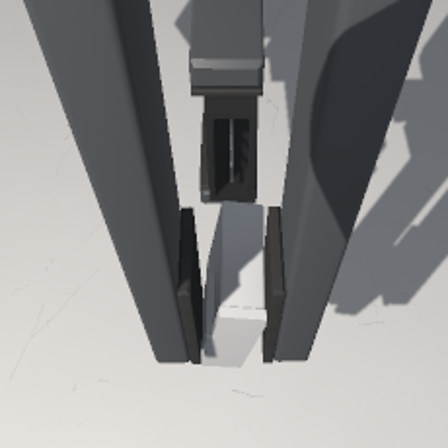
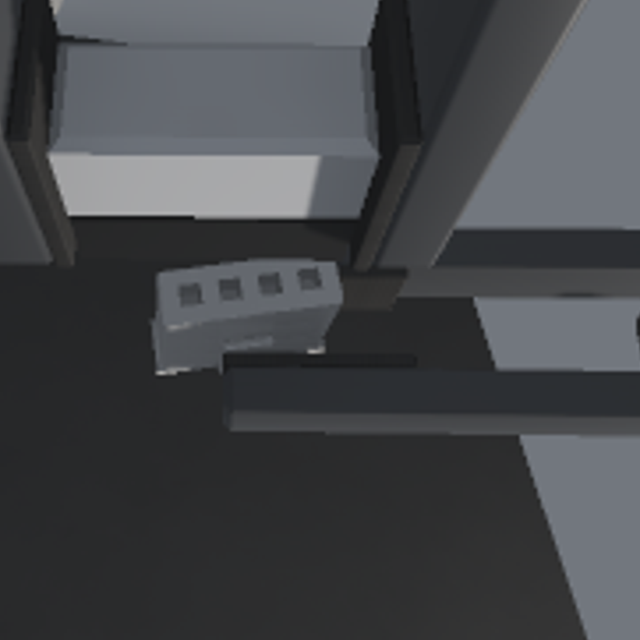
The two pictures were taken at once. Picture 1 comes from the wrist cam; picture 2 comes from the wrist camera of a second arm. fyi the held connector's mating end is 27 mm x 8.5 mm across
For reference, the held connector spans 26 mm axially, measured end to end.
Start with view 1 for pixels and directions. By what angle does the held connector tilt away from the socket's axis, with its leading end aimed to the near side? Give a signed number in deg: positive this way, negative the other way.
3.1
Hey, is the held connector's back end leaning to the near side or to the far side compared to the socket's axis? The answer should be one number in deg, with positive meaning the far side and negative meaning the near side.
3.1
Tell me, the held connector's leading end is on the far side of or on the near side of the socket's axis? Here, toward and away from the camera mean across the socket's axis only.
Near side
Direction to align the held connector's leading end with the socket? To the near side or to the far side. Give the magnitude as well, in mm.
5.7 mm to the far side
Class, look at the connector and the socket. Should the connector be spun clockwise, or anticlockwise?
anticlockwise
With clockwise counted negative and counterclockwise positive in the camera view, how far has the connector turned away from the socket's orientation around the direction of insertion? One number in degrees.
-9.6°
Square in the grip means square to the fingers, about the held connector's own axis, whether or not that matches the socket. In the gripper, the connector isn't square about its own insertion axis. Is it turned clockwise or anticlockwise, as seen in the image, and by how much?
clockwise, 9.5°
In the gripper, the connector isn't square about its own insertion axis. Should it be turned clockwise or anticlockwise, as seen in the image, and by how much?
anticlockwise, 9.5°
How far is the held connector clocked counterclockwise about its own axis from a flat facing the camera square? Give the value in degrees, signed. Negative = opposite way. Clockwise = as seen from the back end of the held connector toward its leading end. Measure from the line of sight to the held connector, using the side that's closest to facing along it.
-9.1
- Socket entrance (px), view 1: [231, 161]
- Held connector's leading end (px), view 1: [232, 237]
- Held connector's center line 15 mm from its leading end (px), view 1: [231, 298]
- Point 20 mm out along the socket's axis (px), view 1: [231, 225]
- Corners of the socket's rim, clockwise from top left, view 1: [211, 119], [251, 119], [248, 197], [215, 196]
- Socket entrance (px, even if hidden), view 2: [212, 211]
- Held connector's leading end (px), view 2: [250, 286]
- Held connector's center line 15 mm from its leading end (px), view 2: [241, 318]
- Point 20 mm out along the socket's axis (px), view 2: [212, 270]
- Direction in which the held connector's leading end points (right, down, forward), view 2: [0.04, -0.45, -0.89]
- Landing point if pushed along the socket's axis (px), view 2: [259, 209]
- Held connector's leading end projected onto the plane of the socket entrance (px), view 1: [232, 145]
